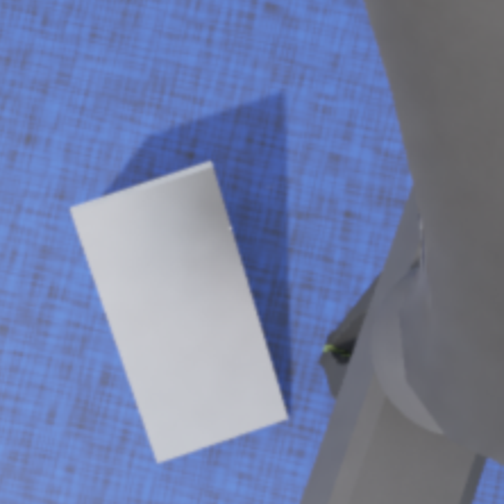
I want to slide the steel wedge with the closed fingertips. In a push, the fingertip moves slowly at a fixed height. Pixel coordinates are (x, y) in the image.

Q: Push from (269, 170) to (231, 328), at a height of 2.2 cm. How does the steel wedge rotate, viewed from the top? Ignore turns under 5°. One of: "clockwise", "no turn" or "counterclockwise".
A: clockwise
